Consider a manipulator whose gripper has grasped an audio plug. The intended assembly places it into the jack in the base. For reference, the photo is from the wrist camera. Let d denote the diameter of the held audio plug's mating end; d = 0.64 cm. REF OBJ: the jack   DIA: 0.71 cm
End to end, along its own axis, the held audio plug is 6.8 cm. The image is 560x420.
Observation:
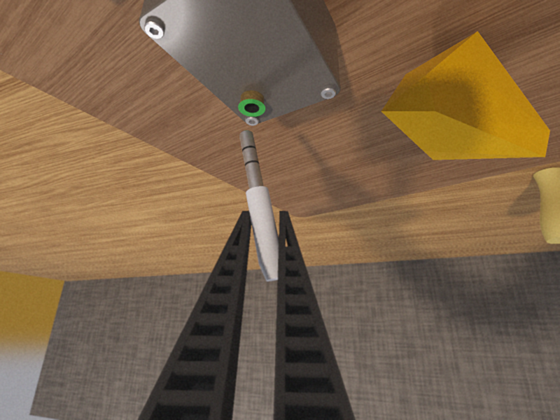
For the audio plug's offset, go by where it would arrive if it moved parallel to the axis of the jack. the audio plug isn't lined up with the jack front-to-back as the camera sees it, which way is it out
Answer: back, away from the camera
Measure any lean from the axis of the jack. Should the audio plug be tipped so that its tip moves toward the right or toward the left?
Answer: Its tip should move toward the right.
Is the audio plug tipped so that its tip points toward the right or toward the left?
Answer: Its tip points toward the left.
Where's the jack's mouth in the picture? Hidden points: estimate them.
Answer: (251, 108)
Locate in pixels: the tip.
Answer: (245, 132)
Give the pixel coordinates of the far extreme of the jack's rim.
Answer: (251, 112)
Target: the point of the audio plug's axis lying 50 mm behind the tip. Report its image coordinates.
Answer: (265, 235)
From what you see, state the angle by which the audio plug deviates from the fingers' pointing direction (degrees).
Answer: 30 deg
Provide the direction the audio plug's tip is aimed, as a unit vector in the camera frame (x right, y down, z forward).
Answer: [-0.20, -0.91, 0.36]
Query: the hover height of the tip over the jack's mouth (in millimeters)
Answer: 11 mm
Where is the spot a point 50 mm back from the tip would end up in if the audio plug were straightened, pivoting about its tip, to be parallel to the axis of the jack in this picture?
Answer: (239, 237)
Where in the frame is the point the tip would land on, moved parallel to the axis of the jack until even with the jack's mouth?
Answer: (247, 113)
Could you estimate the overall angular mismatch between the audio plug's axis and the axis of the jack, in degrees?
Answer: 12 deg
